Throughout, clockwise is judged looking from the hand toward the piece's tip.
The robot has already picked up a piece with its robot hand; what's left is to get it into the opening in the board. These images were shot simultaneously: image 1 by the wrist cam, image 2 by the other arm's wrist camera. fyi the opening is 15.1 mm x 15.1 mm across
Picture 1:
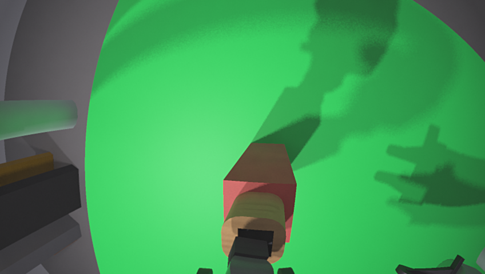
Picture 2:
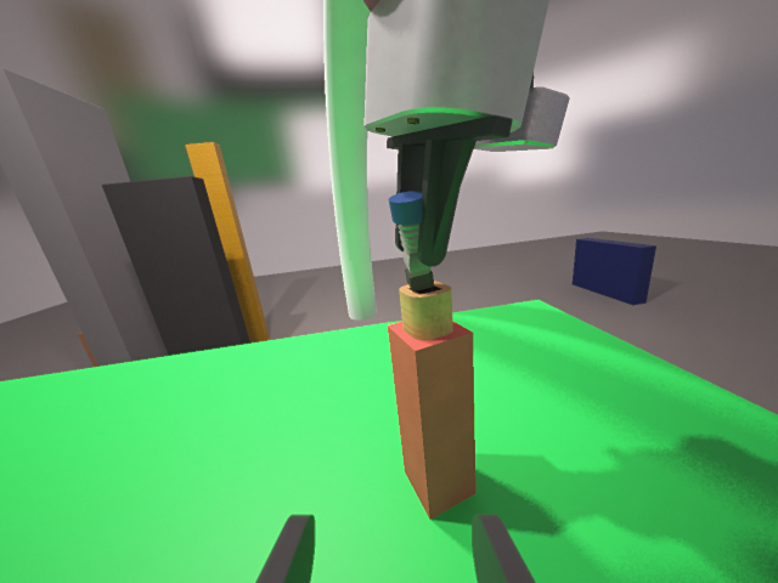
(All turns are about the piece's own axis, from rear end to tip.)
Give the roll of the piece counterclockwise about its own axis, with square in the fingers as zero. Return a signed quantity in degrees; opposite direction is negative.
-15.0
